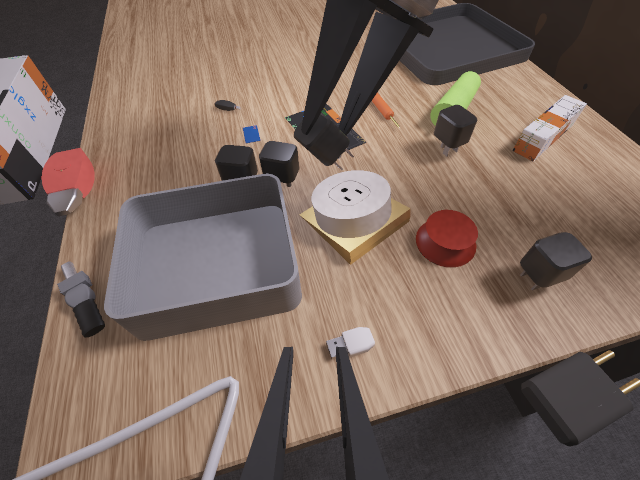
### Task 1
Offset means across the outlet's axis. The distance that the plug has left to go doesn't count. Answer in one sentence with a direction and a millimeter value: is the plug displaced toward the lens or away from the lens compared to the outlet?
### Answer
It is displaced 6 mm away from the lens.
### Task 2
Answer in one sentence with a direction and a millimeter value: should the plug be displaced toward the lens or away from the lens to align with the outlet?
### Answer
It should be displaced 6 mm toward the lens.
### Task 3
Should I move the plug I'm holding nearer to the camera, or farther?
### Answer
I should move it nearer.
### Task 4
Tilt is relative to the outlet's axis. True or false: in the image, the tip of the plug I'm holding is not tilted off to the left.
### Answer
True
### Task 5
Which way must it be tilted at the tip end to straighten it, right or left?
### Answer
left
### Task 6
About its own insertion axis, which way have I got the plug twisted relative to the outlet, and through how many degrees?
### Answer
Clockwise, through 11 degrees.
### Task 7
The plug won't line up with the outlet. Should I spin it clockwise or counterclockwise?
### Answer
Spin it 11° counterclockwise.
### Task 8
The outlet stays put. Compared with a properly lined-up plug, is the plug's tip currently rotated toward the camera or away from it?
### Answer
The tip is rotated 14° away from the camera.
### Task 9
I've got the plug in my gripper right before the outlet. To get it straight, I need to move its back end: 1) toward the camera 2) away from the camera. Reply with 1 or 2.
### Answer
2
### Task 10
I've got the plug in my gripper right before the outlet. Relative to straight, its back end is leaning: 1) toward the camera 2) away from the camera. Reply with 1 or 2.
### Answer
1
